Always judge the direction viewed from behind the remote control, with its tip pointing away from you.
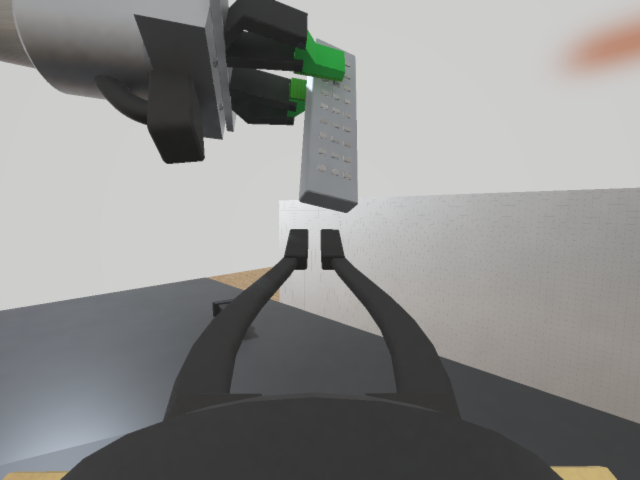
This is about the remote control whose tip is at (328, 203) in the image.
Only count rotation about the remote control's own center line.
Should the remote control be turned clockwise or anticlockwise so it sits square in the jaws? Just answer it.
clockwise
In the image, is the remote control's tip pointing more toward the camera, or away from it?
toward
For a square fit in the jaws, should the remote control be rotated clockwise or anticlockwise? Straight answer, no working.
clockwise
